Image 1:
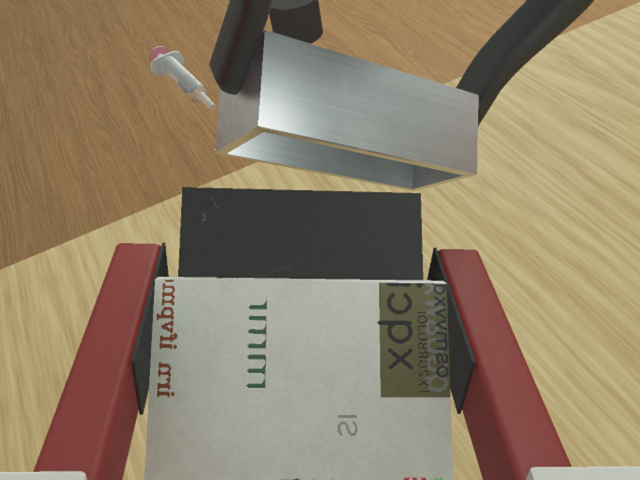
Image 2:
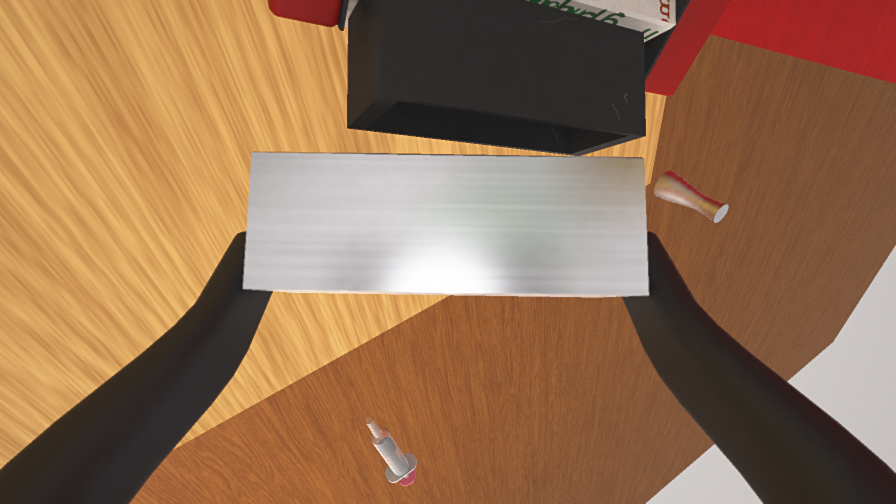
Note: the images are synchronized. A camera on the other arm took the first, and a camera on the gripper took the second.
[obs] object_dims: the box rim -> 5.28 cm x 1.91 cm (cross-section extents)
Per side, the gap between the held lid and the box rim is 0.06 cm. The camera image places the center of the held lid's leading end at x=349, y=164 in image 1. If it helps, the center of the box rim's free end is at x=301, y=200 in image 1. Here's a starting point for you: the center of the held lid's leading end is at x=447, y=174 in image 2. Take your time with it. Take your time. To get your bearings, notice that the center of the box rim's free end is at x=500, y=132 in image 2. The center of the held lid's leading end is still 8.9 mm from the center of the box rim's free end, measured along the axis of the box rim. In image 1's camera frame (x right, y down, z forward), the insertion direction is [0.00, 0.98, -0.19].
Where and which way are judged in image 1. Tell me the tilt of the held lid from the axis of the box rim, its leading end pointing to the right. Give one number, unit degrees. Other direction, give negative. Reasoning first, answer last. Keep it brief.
Leading end at x=349, y=164
20 mm back along its center line: x=352, y=85
If it were straight, that would be at x=348, y=86
The difference has a component of 4.0 px to the right
At about 4.09 px/mm, that's 4.0 / 4.09 = 1.0 mm
Its back end leans asin(1.0 / 20) = 3° that way, so its leading end points to the left
So: -3
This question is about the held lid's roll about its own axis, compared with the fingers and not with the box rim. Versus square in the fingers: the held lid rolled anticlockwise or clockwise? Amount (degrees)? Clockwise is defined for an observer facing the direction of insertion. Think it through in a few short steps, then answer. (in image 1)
Across its leading end, its midline runs from x=234, y=141 to x=443, y=184
Square in the fingers, that would run from x=234, y=141 to x=443, y=184
So it's rolled about 0°
So: 0°
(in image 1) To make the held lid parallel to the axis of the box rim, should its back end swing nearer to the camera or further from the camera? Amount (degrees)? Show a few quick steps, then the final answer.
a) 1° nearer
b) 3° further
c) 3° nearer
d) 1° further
Leading end at x=349, y=164
20 mm back along its center line: x=352, y=85
If it were straight, that would be at x=348, y=86
The difference has a component of 1.9 px nearer to the camera
At about 1.79 px/mm, that's 1.9 / 1.79 = 1.1 mm
Its back end leans asin(1.1 / 20) = 3° that way, so its leading end points further from the camera
So: b
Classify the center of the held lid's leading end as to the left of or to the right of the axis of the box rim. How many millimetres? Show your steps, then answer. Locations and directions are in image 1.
Leading end at x=349, y=164, box rim at x=301, y=200
Gap along the axis ≈ 8.9 mm
Pushed straight on, it lands at x=349, y=201
Its miss has a component of 48.0 px to the right
Scale that way ≈ 4.23 px/mm
Offset = 48.0 / 4.23 = 11.3 mm
So: Right, 11.3 mm
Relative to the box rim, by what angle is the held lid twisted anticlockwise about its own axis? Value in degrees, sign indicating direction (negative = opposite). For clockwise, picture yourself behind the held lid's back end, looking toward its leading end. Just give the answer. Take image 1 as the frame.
25
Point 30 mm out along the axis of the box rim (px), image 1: x=302, y=82
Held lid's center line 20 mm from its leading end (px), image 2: x=445, y=290
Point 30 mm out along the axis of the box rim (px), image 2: x=501, y=294
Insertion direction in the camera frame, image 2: [0.00, -1.00, 0.05]
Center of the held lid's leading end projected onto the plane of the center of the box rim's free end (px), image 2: x=447, y=123
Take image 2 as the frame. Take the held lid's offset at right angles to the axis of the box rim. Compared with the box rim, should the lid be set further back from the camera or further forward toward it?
Further back
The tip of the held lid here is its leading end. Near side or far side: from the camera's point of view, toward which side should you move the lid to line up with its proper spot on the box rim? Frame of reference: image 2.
Far side
